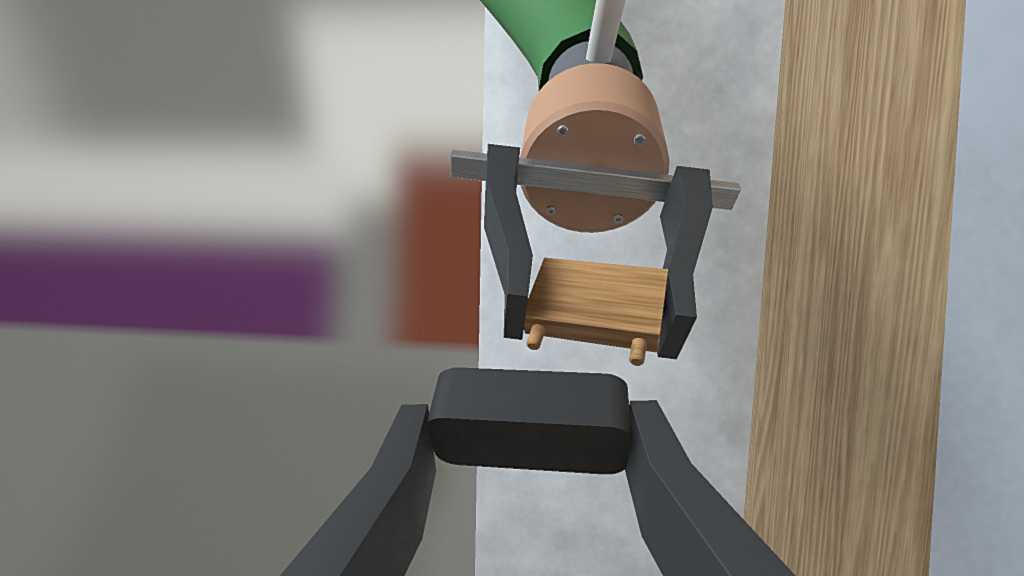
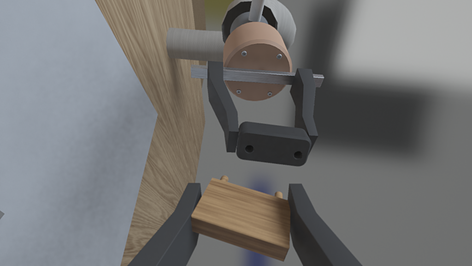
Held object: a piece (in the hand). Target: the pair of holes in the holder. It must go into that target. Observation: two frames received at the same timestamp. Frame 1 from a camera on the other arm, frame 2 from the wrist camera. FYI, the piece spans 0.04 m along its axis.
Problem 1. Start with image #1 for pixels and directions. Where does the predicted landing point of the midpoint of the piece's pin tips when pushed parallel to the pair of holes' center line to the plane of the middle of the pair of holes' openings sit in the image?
[582, 422]
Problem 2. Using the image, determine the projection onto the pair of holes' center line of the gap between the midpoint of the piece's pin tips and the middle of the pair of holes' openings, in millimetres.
24.7
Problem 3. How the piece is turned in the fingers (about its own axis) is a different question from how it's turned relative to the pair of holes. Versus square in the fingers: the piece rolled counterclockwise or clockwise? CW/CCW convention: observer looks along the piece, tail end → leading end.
Clockwise
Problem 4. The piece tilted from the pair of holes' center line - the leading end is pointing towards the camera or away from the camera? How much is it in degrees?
0.8 deg away
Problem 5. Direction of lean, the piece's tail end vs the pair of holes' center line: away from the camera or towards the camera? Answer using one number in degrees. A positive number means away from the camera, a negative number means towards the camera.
-0.8
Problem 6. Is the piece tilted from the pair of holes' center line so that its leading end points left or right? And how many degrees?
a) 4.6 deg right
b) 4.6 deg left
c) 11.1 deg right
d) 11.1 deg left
d
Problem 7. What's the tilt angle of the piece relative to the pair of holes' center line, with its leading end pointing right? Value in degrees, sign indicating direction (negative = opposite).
-11.1
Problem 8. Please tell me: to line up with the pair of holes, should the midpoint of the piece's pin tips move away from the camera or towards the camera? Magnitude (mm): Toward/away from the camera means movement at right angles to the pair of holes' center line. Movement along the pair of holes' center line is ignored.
10.8 mm towards
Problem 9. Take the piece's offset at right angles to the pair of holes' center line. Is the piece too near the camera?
No
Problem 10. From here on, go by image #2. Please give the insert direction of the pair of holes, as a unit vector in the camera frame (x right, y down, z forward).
[0.03, -0.43, 0.90]
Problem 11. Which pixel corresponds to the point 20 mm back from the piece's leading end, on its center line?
[245, 208]
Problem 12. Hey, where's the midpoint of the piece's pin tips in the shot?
[251, 186]
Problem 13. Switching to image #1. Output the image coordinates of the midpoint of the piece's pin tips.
[582, 354]
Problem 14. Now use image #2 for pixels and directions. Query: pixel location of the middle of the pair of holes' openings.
[273, 152]
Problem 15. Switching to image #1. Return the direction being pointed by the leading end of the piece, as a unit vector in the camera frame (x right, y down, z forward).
[-0.29, 0.68, -0.67]
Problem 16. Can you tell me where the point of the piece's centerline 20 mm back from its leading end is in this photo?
[594, 310]
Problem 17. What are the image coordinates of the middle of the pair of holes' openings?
[530, 397]
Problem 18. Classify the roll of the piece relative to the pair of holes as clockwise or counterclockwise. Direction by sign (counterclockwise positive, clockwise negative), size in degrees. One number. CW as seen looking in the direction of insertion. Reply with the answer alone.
-3.5
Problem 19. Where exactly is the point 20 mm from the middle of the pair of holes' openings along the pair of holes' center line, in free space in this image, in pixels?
[535, 341]
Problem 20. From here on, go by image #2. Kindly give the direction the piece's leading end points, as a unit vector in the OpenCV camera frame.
[0.22, -0.39, 0.89]
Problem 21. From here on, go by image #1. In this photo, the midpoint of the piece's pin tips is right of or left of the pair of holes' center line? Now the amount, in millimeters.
14.8 mm right
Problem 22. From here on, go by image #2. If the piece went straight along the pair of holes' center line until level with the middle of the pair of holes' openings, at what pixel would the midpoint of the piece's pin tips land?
[250, 163]
